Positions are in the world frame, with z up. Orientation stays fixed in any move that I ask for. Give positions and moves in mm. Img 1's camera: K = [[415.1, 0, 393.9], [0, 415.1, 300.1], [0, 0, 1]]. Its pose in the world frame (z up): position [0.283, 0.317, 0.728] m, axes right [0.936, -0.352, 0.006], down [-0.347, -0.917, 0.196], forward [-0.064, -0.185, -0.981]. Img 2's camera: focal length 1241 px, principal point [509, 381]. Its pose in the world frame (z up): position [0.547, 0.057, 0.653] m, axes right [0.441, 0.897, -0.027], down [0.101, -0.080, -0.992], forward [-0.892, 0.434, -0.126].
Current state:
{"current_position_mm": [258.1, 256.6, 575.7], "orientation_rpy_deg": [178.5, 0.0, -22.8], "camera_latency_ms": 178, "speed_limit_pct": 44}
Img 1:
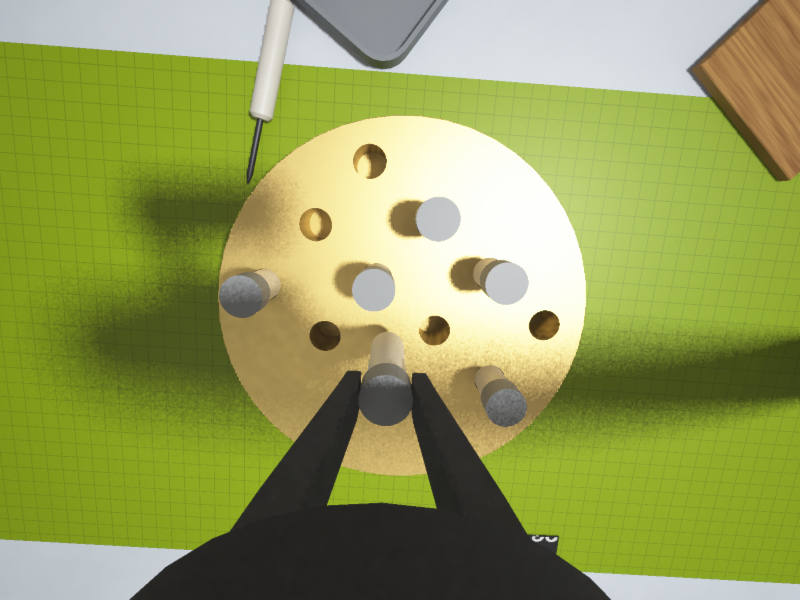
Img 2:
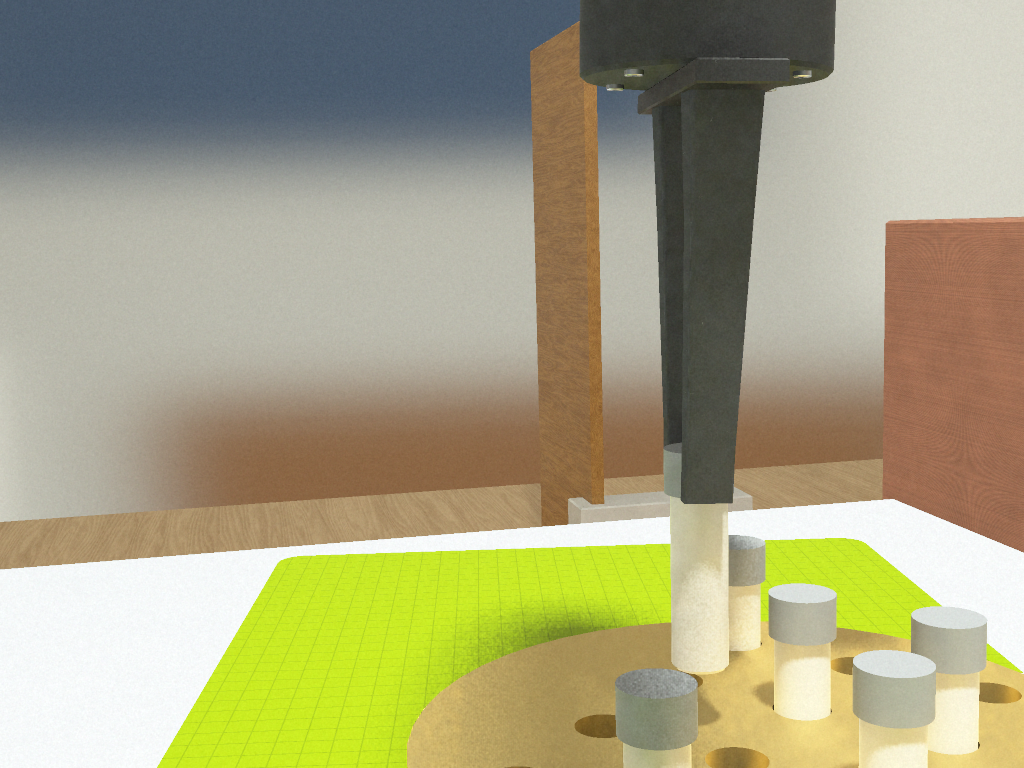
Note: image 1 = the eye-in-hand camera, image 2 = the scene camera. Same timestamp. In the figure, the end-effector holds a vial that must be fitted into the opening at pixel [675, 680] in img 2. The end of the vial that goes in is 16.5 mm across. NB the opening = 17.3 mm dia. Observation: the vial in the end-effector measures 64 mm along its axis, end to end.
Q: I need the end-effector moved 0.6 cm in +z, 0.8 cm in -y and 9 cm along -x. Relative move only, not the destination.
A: [-90.0, -8.0, 6.0]
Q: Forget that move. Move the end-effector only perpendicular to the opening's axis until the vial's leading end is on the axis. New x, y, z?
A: [225.8, 269.5, 575.7]
